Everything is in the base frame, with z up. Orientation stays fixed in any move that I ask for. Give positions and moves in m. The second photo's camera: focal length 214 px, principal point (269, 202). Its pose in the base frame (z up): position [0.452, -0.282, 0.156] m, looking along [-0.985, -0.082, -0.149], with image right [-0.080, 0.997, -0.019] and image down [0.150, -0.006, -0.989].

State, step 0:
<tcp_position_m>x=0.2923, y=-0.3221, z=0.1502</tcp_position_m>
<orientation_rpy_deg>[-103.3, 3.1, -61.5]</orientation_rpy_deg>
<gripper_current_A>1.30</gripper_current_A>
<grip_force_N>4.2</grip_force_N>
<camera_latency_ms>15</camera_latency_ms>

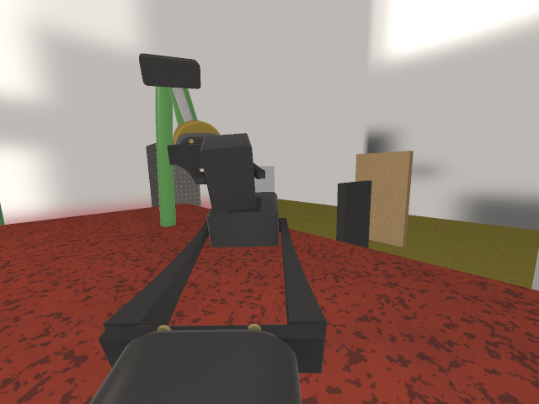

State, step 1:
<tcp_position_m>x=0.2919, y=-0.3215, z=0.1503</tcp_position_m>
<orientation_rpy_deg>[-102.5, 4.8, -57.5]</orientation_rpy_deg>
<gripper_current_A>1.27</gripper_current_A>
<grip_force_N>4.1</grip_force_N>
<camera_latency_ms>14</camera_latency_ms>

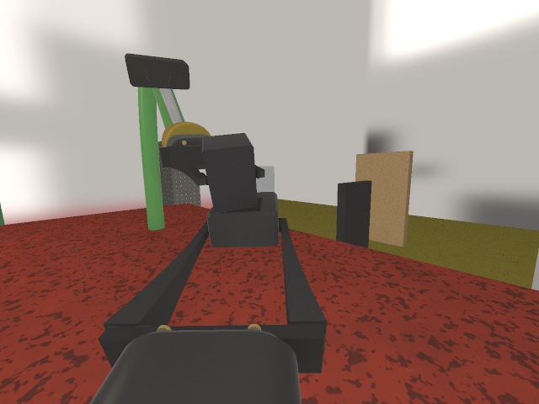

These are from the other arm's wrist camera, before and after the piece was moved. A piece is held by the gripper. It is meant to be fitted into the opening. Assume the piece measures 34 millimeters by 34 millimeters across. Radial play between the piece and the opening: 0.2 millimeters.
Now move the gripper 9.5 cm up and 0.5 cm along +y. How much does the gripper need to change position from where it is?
x=0.0000, y=0.0050, z=0.0950
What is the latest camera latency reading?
14 ms
